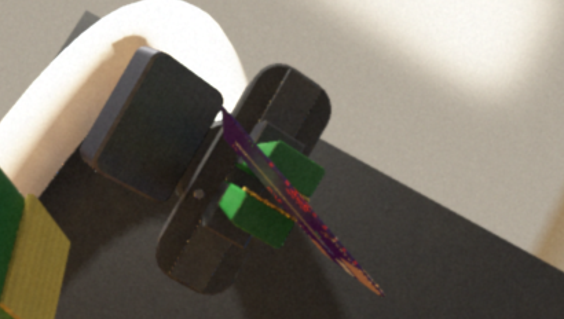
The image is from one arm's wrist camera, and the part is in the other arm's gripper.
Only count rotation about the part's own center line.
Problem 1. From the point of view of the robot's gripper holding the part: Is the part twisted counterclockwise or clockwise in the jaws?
Counterclockwise
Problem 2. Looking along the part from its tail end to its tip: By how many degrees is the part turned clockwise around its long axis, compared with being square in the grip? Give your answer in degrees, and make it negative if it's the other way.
-18
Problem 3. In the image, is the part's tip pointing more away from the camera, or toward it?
Toward
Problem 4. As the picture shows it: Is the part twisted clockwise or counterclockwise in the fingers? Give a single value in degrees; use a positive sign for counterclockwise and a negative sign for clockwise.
-18
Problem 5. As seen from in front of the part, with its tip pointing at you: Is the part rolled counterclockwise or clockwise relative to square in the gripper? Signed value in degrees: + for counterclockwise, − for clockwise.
-18
